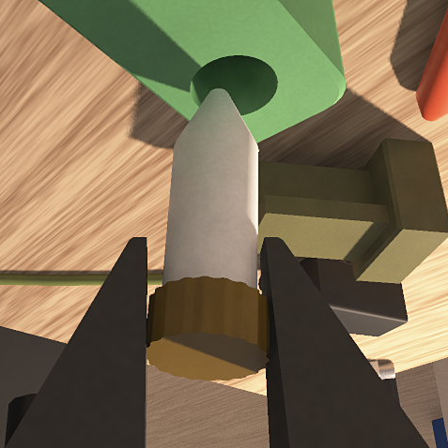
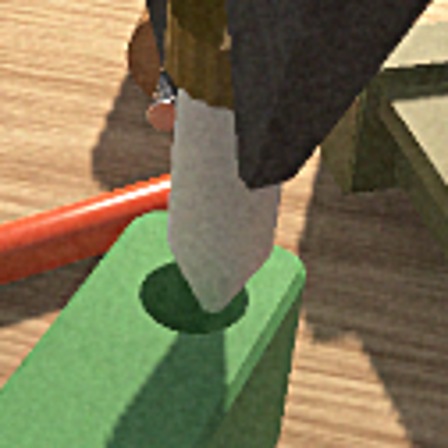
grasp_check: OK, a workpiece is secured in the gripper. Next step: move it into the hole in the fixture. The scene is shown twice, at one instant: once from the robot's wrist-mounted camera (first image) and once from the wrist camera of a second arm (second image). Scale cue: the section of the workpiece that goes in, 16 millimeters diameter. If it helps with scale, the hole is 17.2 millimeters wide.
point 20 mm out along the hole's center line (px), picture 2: (202, 195)
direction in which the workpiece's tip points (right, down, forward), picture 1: [0.08, -0.87, 0.48]
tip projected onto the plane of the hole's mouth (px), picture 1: (218, 94)
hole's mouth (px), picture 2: (194, 295)
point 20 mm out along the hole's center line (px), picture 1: (239, 170)
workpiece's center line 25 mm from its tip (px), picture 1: (213, 198)
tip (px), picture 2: (212, 302)
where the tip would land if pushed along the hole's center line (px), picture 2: (212, 304)

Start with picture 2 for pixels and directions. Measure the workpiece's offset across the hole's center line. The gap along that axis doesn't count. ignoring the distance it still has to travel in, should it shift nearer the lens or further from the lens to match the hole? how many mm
further from the lens, 2 mm

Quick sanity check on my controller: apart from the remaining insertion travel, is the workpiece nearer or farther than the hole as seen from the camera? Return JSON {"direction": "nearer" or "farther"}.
{"direction": "nearer"}
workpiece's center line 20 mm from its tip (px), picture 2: (223, 210)

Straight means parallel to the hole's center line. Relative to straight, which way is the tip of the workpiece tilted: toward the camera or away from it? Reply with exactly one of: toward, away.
away
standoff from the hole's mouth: 0.000 m
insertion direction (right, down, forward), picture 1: [0.00, -0.89, 0.45]

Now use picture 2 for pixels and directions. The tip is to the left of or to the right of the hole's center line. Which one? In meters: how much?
0.003 m right

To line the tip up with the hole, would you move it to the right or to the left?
left
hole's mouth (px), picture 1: (233, 87)
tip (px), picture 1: (218, 95)

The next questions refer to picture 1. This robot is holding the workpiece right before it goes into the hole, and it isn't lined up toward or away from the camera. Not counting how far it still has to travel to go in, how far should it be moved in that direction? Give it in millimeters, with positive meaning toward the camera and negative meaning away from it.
+1 mm
